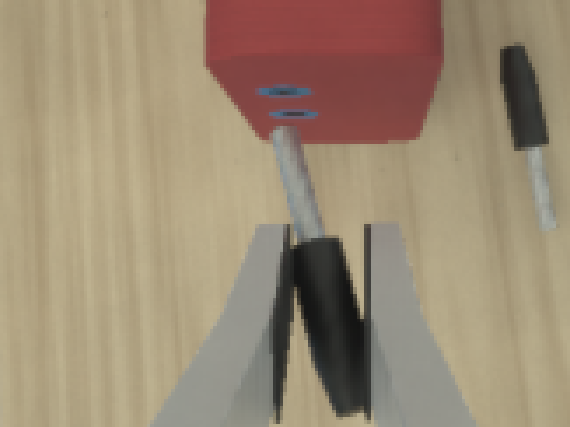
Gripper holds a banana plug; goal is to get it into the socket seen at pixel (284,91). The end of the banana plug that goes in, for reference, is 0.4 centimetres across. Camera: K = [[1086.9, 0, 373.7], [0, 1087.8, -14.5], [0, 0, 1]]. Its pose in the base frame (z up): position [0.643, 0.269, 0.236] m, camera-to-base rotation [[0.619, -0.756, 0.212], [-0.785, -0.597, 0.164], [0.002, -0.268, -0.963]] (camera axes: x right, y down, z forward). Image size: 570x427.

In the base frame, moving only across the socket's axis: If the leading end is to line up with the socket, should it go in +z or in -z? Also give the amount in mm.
Unclear from this view: probably between 14.0 mm -z and 1.0 mm -z. A closer look or another angle would help.

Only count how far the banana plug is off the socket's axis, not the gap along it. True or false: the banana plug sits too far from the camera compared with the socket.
False

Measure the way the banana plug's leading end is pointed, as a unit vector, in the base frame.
[0.57, 0.79, -0.23]

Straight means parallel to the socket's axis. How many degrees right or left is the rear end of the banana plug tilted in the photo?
14° right.

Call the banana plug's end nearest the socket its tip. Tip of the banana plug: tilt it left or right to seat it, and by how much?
Right by 14°

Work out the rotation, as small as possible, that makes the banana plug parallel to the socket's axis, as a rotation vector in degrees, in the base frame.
[8, -10, -15]

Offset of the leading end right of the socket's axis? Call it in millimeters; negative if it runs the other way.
-0.1
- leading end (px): (283, 127)
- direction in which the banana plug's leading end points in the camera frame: [-0.27, -0.84, 0.47]
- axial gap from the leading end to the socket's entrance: 7.1 mm
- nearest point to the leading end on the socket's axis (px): (283, 137)
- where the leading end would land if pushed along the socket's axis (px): (283, 78)
